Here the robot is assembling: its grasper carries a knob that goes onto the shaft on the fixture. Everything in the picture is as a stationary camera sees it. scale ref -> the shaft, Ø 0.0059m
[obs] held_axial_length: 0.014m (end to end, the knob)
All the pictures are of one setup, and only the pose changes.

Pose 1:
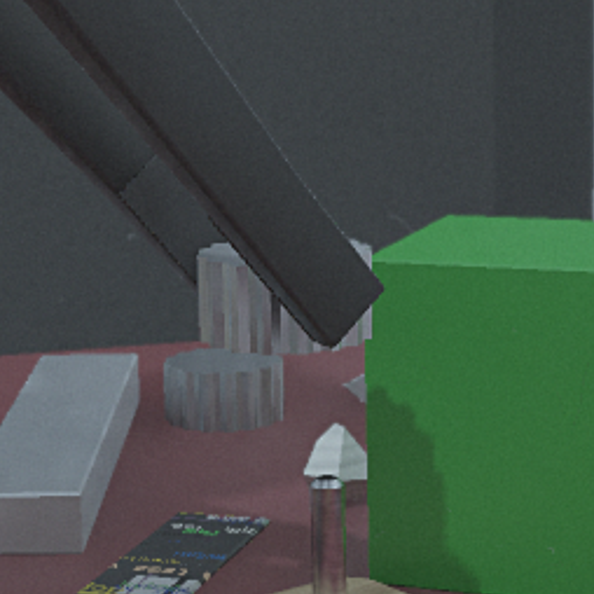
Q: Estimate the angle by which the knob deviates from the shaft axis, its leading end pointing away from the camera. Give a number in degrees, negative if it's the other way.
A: +0.2

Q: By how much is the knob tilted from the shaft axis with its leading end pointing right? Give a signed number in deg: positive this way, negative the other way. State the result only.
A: -0.1

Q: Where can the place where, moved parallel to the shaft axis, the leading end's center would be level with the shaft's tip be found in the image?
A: (290, 478)

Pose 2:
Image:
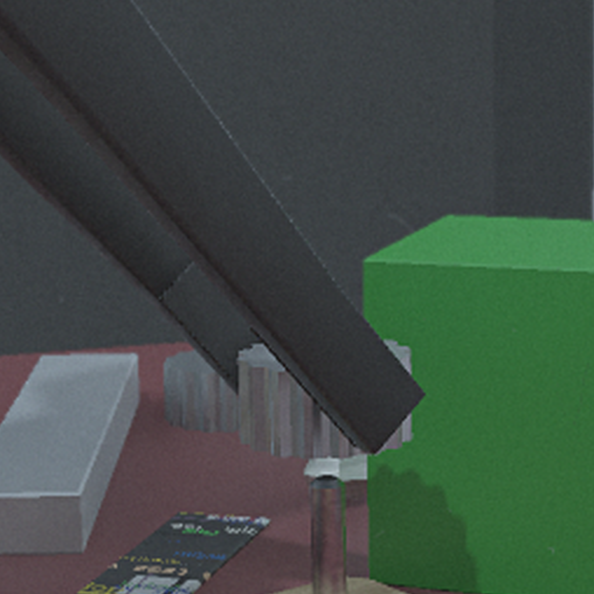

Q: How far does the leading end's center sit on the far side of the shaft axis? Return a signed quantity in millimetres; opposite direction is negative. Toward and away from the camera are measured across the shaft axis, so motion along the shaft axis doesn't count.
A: 0

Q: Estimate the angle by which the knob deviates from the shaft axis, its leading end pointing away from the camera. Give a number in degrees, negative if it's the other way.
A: 0.0

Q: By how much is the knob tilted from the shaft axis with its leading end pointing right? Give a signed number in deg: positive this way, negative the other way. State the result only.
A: 0.0

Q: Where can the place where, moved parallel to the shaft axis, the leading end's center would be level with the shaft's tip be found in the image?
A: (327, 477)

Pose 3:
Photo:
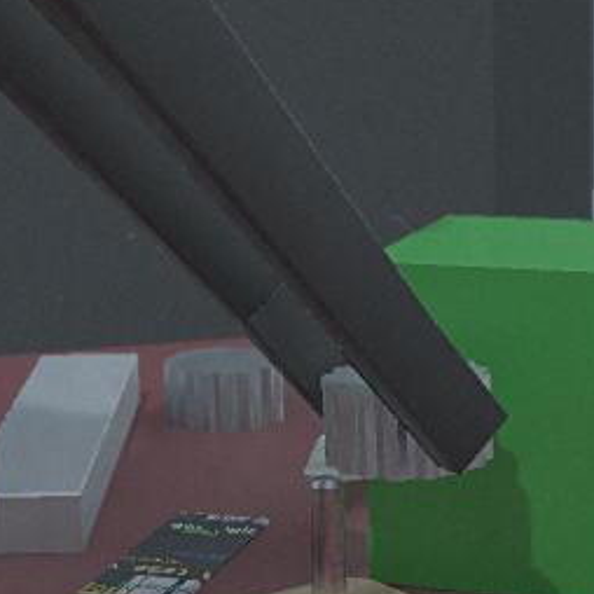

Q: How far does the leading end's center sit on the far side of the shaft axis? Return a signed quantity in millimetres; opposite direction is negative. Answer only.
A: +9

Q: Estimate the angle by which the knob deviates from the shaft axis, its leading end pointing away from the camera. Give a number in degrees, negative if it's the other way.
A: +0.7

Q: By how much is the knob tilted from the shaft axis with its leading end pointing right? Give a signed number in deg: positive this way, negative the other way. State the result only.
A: +1.6

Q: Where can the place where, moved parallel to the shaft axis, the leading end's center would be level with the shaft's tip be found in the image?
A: (409, 461)

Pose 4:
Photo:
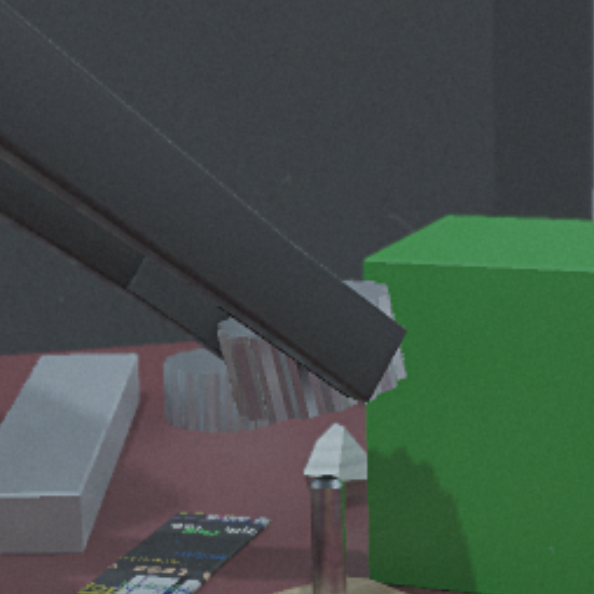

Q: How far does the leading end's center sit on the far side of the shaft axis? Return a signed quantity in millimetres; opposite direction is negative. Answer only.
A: -3

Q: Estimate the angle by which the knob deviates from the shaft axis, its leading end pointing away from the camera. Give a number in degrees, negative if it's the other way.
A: +2.7

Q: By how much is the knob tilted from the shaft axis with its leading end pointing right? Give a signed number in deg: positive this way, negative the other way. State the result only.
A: +12.1

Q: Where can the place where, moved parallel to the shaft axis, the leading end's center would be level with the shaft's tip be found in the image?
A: (324, 483)

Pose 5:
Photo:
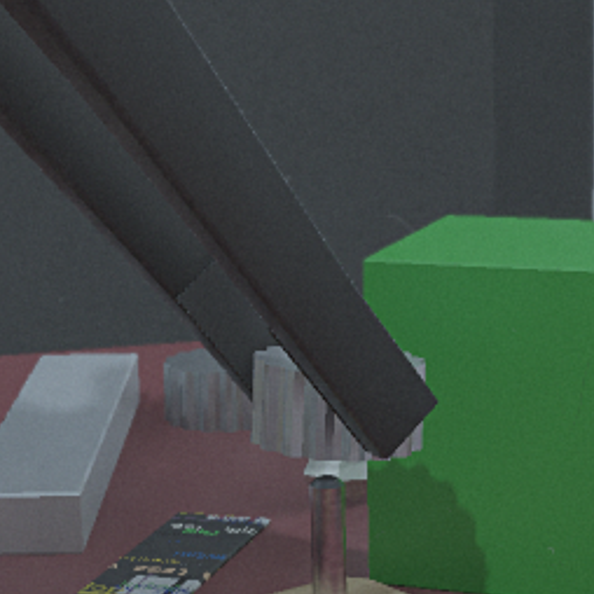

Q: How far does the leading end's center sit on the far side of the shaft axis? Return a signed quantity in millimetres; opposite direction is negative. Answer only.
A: +1

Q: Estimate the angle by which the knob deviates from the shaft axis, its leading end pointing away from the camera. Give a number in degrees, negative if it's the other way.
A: -2.3

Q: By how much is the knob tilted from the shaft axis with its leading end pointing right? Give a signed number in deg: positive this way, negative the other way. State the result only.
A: -3.7

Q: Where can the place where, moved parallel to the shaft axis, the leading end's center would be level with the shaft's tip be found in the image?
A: (336, 475)

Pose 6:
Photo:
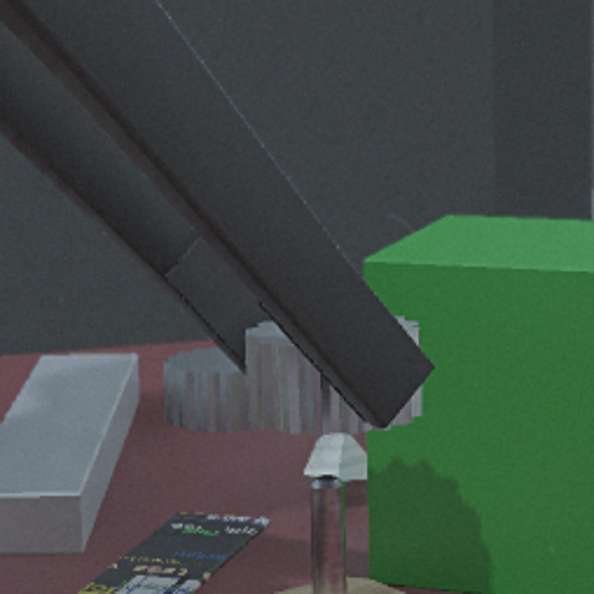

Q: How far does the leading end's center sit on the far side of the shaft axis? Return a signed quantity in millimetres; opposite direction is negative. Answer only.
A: -3

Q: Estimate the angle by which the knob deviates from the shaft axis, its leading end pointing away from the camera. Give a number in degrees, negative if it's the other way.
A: -0.7

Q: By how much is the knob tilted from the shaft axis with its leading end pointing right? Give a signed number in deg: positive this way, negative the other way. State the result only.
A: +1.0

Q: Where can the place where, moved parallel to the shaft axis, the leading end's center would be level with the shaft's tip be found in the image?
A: (336, 482)

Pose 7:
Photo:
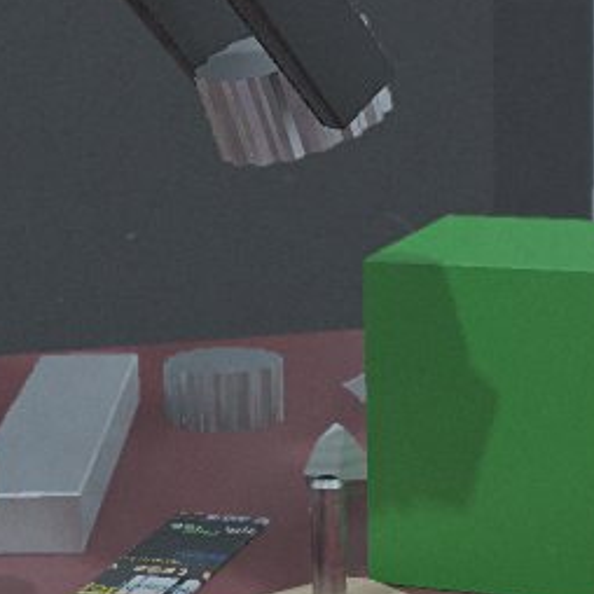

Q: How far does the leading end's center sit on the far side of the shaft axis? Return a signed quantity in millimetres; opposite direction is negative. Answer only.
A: -2

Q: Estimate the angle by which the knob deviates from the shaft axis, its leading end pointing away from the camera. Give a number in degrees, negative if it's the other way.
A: +9.8

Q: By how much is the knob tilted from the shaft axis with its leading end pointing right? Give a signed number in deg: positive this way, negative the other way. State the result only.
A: +16.3

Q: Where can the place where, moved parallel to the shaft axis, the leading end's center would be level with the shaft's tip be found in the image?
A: (315, 481)

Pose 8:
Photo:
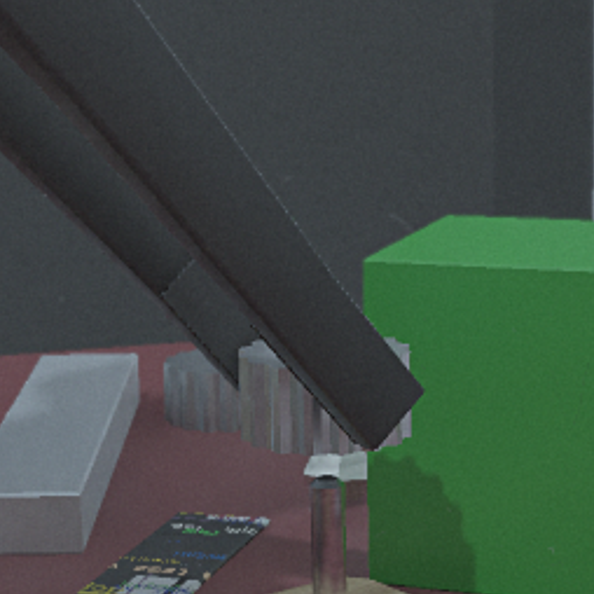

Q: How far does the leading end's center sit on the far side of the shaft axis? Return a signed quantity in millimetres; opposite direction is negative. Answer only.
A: +2

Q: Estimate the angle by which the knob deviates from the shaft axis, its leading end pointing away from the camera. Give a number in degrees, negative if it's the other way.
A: 0.0

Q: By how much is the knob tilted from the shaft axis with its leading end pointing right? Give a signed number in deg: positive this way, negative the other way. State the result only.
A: 0.0

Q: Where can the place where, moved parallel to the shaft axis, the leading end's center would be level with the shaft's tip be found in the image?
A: (327, 475)
